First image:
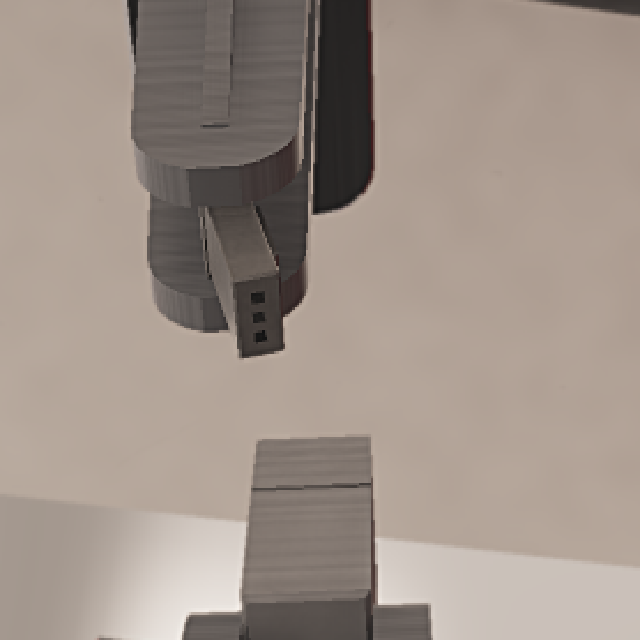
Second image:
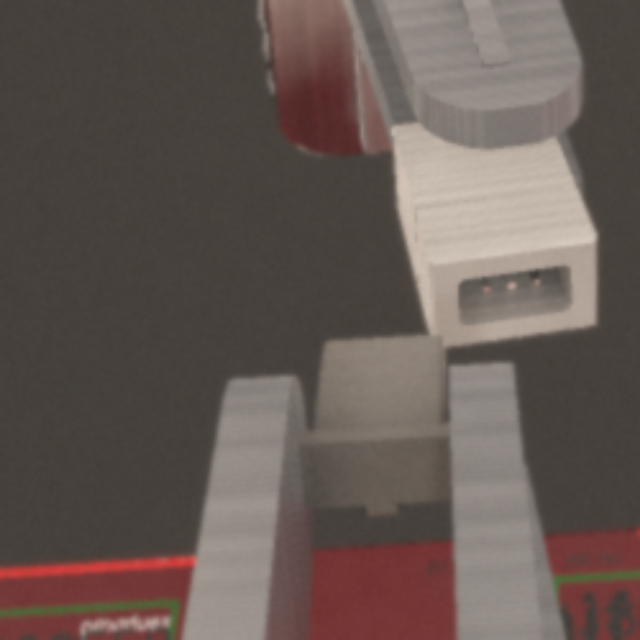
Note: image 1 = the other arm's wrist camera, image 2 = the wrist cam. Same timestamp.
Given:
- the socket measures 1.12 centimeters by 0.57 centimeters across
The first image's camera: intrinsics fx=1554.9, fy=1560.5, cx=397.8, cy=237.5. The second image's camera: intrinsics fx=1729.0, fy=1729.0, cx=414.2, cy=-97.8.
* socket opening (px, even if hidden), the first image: (318, 505)
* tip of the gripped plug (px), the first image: (259, 317)
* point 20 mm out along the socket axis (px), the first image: (323, 397)
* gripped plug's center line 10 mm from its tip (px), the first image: (239, 262)
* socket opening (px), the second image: (515, 295)
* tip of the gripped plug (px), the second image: (385, 362)
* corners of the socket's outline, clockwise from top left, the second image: (457, 280), (571, 264), (571, 310), (459, 326)
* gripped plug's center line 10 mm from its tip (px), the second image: (382, 419)
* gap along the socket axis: 13 mm
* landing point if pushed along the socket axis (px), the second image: (365, 270)
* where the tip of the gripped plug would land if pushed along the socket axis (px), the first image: (251, 383)

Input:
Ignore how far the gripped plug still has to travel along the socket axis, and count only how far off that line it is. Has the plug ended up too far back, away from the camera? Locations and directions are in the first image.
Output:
No

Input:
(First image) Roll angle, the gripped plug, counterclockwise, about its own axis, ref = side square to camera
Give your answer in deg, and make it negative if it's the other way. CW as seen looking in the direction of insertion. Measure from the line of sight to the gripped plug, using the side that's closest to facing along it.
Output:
12

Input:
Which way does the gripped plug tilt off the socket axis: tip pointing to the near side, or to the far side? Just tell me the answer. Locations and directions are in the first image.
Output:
far side

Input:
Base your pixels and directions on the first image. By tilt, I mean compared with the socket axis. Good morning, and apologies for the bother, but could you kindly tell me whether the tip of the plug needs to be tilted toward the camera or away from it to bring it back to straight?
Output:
Toward

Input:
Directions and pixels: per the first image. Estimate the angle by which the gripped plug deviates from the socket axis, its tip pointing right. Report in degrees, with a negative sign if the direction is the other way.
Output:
16

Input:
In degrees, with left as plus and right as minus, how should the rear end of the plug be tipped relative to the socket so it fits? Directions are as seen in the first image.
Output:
-16°

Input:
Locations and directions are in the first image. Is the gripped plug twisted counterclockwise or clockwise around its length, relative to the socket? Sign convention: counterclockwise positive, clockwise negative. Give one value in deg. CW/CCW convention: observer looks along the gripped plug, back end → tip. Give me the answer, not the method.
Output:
0

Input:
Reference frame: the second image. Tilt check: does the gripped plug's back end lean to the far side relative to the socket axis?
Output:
no

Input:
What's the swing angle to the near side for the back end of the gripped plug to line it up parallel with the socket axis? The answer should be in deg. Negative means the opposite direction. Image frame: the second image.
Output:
-16
